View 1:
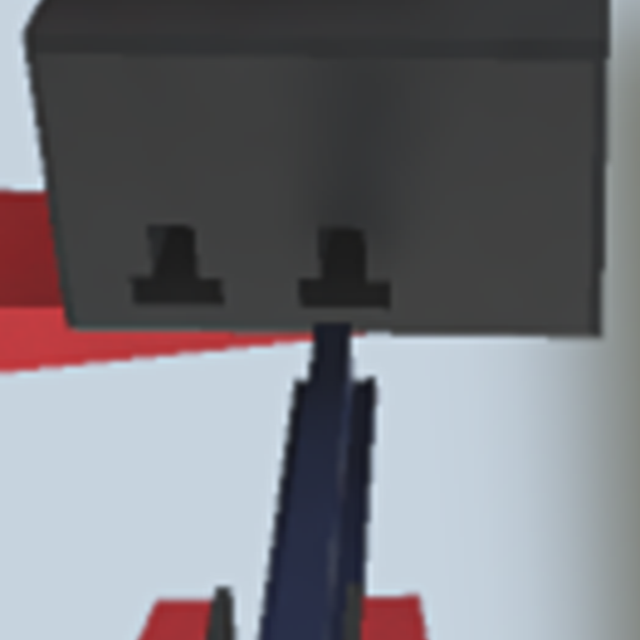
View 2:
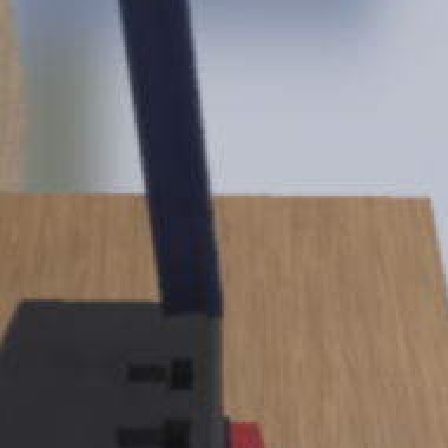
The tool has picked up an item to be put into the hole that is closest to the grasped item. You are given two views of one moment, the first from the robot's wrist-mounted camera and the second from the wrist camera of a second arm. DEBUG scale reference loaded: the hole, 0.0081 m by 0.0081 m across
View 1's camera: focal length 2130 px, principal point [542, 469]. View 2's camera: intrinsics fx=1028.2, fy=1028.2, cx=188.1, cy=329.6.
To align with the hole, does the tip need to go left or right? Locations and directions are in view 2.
Left
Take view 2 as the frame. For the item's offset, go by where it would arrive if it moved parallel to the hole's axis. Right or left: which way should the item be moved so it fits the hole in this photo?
left
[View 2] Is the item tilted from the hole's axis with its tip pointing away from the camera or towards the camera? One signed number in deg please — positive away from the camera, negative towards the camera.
-4
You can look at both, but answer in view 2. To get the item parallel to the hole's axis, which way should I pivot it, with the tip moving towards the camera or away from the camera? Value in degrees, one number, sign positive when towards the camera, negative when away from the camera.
-4
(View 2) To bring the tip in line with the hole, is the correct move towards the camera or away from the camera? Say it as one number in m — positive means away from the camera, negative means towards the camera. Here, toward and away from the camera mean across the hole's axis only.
0.000
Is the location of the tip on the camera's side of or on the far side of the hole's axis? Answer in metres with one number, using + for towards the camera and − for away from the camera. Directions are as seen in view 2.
0.000
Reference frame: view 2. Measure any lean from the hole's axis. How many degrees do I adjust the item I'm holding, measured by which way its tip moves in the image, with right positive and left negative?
-7°
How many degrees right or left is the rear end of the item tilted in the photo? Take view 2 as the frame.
7° left.
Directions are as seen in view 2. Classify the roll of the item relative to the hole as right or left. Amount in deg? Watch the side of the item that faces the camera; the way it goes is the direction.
0°
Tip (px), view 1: [334, 360]
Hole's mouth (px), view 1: [343, 268]
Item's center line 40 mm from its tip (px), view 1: [307, 615]
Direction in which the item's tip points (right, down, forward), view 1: [-0.04, -0.48, 0.88]
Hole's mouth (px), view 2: [159, 373]
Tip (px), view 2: [193, 309]
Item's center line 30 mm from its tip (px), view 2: [159, 42]
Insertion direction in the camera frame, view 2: [0.00, 0.90, 0.43]
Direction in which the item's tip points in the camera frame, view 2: [0.12, 0.92, 0.36]
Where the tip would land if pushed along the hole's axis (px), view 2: [193, 374]
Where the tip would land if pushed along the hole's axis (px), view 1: [344, 308]
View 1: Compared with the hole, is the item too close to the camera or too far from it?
Too far
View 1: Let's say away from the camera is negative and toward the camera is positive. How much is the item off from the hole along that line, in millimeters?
-4 mm
